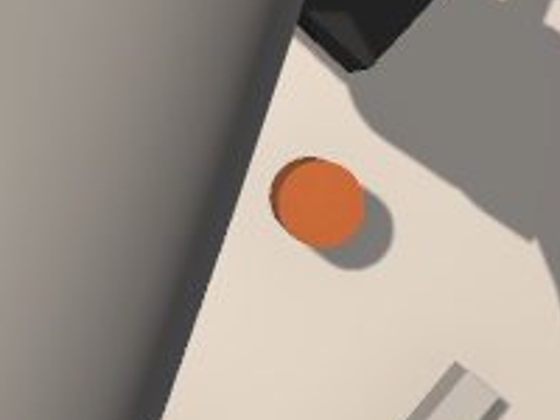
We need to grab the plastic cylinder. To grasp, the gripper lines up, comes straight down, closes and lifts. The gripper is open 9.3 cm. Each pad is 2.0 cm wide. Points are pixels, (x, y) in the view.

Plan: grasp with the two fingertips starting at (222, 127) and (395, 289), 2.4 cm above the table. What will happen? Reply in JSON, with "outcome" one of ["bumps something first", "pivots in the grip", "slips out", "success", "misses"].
{"outcome": "success"}
